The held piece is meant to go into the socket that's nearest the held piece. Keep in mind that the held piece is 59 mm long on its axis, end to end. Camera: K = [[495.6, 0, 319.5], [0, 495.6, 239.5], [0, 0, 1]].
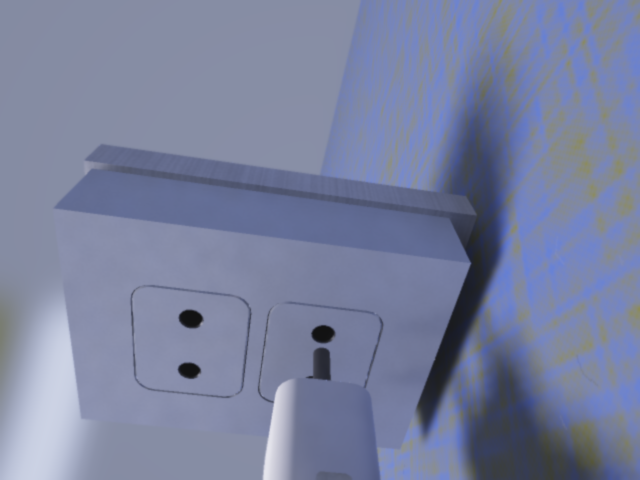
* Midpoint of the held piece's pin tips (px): [316, 378]
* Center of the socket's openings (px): [317, 359]
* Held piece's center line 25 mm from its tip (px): [315, 462]
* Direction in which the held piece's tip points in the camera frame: [0.00, -0.52, 0.86]
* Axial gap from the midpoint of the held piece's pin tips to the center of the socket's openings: 7 mm
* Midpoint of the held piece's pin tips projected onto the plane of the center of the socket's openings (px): [316, 359]

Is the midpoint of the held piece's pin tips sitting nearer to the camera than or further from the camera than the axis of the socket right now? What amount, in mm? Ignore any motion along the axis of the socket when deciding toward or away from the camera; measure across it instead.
0 mm

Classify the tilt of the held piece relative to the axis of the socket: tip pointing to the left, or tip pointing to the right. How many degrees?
0°

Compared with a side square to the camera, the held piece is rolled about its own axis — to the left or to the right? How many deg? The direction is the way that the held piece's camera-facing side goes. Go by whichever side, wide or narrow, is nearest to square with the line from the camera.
Right, 9°

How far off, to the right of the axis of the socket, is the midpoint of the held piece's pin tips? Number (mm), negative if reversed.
-1
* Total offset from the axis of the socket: 1 mm
